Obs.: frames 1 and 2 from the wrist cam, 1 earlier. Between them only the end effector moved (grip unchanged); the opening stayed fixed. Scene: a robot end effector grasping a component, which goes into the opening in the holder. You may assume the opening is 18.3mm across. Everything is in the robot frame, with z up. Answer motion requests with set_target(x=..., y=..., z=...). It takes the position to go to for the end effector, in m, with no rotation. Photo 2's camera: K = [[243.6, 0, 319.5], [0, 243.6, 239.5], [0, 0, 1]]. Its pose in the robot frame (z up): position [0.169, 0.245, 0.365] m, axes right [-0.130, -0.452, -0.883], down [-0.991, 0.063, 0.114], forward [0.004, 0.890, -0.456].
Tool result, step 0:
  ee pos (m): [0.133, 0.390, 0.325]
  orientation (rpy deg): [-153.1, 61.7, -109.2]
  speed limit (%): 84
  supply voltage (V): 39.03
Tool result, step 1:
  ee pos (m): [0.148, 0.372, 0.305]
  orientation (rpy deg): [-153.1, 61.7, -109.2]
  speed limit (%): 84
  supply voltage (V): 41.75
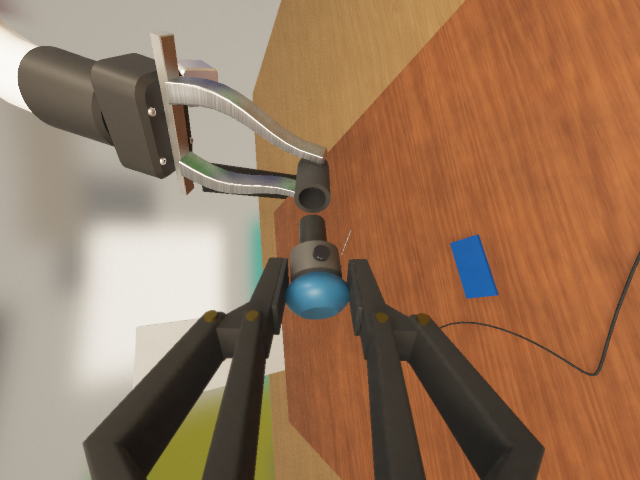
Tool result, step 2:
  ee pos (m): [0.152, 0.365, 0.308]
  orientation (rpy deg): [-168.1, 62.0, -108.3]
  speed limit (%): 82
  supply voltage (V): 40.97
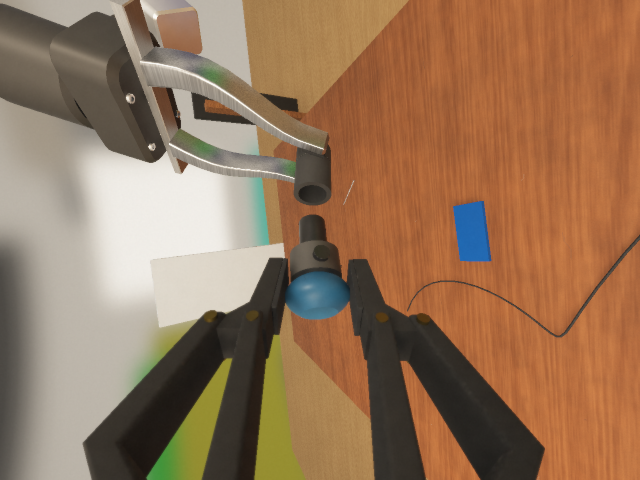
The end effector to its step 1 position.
set_target(x=0.148, y=0.372, z=0.305)
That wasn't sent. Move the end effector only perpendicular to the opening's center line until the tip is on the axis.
set_target(x=0.154, y=0.361, z=0.309)
